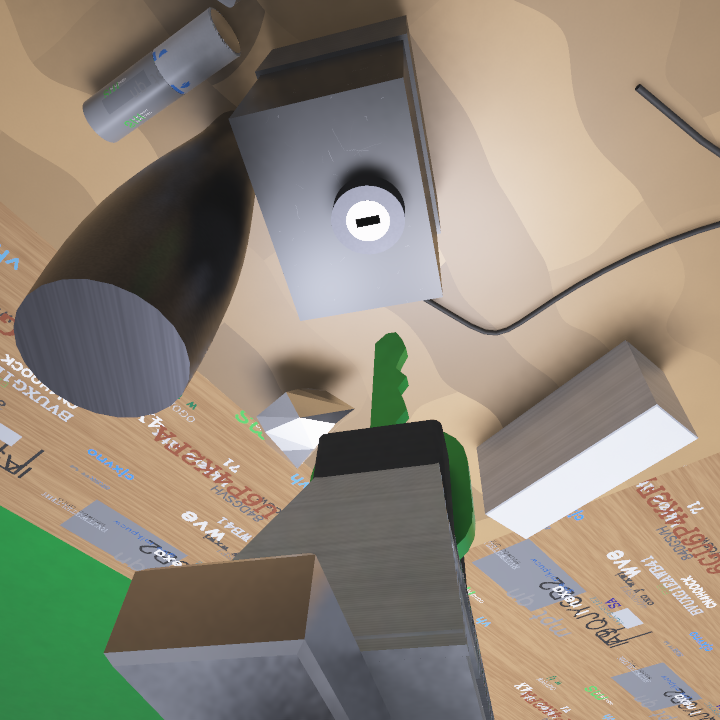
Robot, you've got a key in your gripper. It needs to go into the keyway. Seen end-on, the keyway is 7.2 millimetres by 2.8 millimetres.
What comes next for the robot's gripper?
Move the key 8 mm left and 2 mm farther from the camera. Then guide it straight in.
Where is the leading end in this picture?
(392, 337)
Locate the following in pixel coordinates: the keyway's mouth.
(367, 221)
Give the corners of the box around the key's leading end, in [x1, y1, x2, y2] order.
[386, 331, 398, 342]
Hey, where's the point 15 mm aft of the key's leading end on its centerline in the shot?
(391, 381)
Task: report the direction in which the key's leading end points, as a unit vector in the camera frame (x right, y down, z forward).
[0.06, -0.61, 0.79]
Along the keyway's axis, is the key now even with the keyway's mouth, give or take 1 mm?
No
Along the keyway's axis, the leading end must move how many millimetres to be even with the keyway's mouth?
60 mm
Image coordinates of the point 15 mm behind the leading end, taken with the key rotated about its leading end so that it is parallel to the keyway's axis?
(391, 381)
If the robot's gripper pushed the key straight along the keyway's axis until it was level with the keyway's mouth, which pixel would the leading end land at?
(395, 217)
